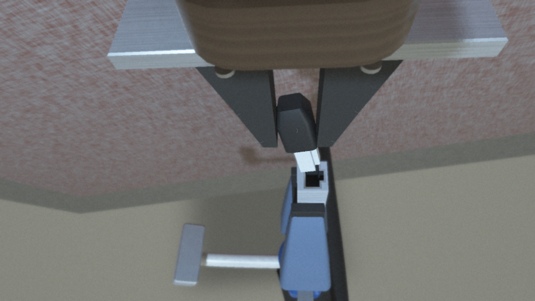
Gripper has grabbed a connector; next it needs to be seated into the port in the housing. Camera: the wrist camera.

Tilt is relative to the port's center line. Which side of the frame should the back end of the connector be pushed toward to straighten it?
Right
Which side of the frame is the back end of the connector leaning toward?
Left
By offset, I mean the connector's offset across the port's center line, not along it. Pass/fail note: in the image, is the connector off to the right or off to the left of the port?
Off to the left
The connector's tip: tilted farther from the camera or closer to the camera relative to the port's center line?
Closer
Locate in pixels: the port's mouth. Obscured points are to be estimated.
(312, 175)
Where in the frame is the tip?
(308, 161)
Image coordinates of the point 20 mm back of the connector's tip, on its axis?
(299, 132)
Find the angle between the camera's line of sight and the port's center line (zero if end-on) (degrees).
24
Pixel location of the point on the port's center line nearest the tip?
(313, 161)
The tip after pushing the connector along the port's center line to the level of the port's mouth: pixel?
(307, 175)
